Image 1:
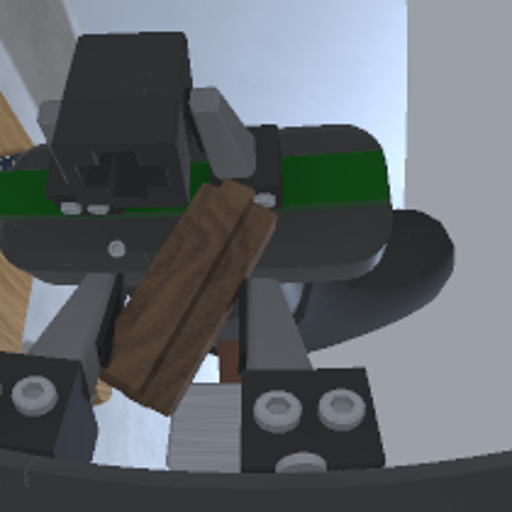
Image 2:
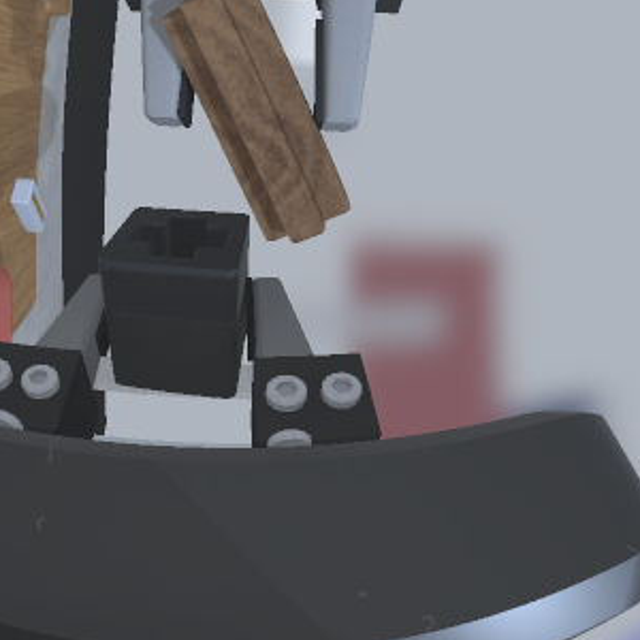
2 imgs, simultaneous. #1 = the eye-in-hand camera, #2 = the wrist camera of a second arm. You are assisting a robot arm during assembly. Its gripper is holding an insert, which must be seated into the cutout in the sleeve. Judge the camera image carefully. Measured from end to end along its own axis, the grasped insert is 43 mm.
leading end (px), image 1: (241, 202)
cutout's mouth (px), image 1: (122, 177)
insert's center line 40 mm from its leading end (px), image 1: (137, 379)
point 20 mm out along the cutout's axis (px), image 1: (111, 268)
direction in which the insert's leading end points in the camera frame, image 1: [0.44, -0.70, 0.57]
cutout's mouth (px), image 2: (179, 234)
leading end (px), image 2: (309, 222)
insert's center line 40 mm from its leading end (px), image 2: (213, 13)
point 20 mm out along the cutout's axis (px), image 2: (177, 131)
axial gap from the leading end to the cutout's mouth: 4.8 mm
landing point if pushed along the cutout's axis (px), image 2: (307, 246)
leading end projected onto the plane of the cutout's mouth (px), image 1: (241, 181)
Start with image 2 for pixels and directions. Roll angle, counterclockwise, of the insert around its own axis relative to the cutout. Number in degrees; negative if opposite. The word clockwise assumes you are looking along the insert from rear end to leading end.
-1
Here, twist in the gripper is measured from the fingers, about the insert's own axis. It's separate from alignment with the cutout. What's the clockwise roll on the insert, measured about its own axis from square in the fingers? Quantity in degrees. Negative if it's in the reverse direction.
0
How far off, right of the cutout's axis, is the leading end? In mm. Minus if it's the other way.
23.8
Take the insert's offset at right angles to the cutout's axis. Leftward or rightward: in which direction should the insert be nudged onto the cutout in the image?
Leftward
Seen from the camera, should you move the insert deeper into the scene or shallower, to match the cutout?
Deeper
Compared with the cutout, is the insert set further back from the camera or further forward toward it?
Further forward
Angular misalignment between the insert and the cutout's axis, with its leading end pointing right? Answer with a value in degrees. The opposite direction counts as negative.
26
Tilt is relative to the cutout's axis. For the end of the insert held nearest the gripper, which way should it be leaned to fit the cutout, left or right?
right
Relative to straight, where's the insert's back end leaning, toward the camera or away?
It's leaning away from the camera.
